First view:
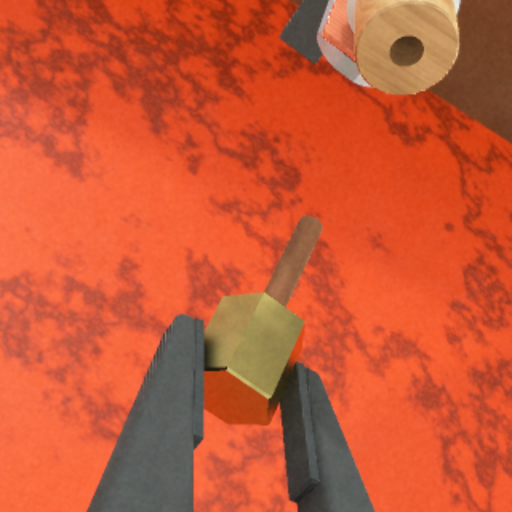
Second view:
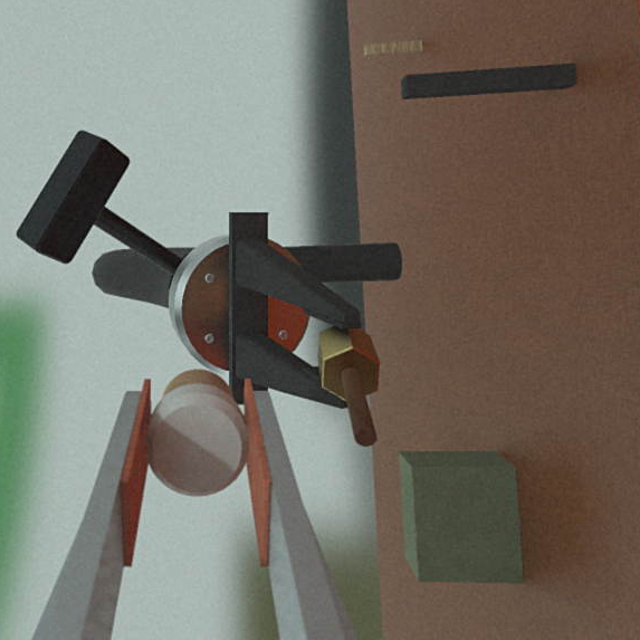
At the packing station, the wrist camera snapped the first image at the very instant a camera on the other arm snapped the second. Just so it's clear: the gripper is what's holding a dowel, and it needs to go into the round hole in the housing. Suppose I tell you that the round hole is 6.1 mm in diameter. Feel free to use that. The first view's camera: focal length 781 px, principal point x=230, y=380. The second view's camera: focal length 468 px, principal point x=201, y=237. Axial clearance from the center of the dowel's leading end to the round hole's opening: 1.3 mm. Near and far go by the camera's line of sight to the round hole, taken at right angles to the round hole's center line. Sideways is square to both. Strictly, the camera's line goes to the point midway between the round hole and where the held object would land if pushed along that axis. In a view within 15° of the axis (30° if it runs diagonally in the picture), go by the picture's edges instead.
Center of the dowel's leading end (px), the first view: x=311, y=224
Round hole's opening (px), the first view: x=406, y=51
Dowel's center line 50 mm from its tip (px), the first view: x=227, y=397
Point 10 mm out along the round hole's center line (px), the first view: x=409, y=83
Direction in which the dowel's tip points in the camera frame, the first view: [0.37, -0.77, 0.52]
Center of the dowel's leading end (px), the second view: x=365, y=438
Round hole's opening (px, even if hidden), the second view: x=197, y=405
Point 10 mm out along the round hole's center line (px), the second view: x=198, y=391
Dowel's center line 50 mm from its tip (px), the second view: x=343, y=346
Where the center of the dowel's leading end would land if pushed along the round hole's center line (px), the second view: x=367, y=440
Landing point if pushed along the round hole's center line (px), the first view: x=311, y=220
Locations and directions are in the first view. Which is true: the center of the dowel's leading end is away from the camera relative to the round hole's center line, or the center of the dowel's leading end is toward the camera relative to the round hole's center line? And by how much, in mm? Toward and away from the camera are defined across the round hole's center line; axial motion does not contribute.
Away, 39.7 mm
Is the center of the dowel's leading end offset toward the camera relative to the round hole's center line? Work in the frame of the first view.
No
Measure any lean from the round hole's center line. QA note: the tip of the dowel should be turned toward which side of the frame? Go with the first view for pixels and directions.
Left
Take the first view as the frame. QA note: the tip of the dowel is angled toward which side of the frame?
Right
